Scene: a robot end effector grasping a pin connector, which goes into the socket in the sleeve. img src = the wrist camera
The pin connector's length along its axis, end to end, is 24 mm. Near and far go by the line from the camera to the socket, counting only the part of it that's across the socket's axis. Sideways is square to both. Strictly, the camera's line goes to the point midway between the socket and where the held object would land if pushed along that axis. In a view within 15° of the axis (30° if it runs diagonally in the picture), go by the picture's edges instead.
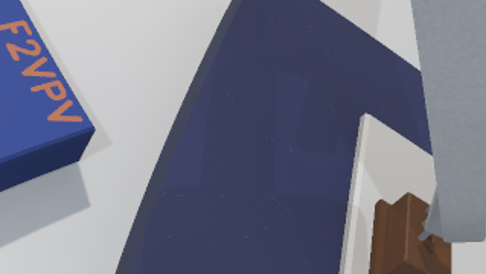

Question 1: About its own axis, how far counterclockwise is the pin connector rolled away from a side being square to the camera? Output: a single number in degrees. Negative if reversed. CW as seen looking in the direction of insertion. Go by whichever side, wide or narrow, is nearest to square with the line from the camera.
27
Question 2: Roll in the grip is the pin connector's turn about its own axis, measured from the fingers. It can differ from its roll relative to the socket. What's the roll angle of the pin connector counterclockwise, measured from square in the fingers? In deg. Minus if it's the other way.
-6
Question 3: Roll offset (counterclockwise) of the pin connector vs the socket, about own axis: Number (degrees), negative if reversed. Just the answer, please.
-4
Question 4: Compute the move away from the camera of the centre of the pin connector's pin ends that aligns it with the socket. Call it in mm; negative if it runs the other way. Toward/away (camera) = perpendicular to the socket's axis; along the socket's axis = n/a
2.2
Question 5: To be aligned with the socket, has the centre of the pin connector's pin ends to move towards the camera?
No
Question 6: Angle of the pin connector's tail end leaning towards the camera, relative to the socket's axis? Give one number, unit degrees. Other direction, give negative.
21
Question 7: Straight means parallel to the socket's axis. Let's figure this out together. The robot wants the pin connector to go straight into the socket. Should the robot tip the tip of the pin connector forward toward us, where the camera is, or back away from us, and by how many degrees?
Forward toward us, 21 degrees.
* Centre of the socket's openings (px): (430, 237)
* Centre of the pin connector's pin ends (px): (425, 224)
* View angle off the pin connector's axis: 35°
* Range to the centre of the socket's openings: 15.1 cm
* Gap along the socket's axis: 2.4 mm
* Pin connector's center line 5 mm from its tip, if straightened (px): (440, 212)
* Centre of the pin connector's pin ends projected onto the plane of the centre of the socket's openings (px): (417, 230)
